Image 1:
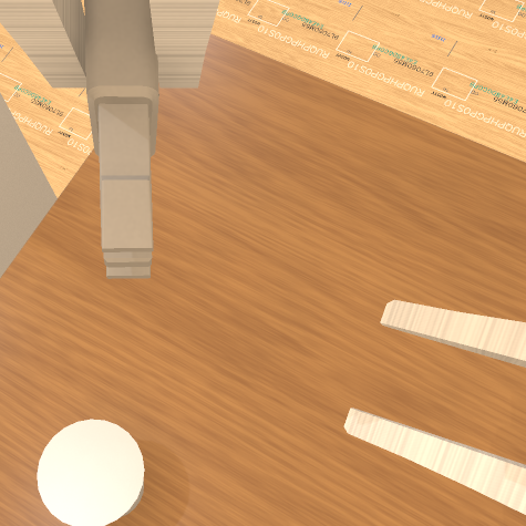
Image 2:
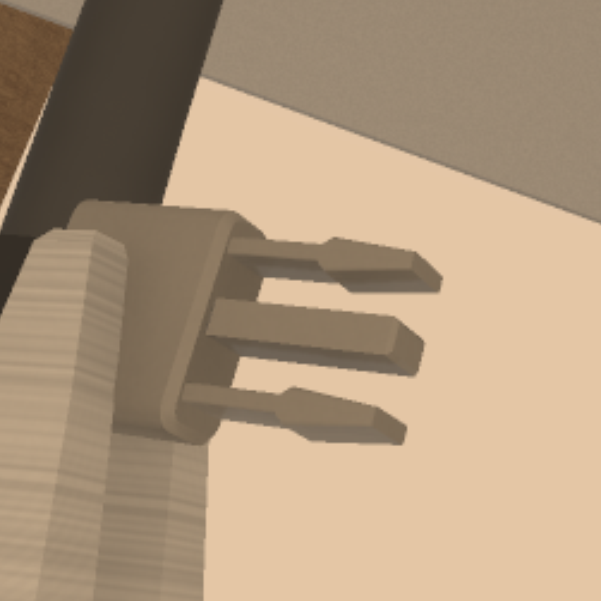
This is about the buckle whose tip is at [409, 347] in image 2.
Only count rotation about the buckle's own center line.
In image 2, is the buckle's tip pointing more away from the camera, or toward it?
Toward

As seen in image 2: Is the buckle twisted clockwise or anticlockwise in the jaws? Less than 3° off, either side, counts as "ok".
Clockwise

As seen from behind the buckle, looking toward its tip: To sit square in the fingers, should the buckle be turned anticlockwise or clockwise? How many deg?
Clockwise, 5°
